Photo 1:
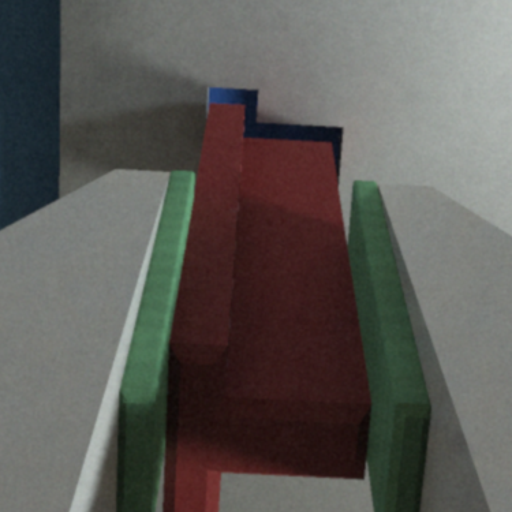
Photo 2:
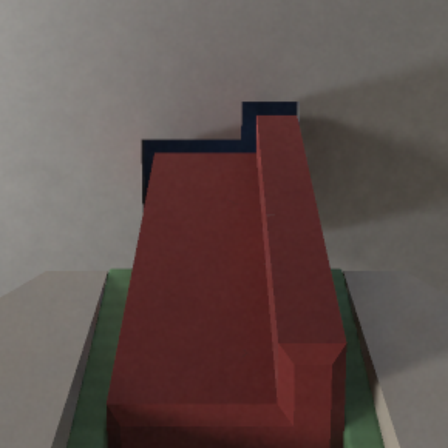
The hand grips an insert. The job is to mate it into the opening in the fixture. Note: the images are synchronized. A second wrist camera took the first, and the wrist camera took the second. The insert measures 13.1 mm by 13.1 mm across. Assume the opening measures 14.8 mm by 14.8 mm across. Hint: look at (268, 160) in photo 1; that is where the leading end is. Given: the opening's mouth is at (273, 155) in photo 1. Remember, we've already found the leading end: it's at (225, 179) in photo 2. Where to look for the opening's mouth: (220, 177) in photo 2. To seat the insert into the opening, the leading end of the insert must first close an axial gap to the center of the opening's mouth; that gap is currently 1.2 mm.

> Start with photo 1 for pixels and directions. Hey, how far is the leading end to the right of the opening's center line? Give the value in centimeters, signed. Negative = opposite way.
-0.05

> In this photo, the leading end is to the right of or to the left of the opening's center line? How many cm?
left, 0.05 cm

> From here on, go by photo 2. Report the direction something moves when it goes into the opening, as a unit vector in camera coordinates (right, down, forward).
[0.00, -0.24, 0.97]

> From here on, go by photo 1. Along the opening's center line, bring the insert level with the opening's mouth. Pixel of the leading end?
(268, 156)

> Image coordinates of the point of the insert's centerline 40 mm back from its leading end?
(267, 401)

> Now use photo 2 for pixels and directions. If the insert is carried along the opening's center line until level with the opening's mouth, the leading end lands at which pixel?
(225, 175)

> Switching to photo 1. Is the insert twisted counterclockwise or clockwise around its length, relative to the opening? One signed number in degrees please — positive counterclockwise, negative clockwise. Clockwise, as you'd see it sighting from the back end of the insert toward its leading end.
0.0

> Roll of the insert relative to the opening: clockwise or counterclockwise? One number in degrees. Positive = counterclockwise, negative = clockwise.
0.0

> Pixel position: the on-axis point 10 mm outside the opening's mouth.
(273, 196)

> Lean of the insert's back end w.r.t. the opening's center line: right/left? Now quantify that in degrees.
0.0°

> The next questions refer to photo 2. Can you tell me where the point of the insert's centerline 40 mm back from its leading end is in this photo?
(225, 414)

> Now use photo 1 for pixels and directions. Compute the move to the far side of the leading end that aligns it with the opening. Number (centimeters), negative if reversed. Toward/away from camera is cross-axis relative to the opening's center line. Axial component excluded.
-0.02
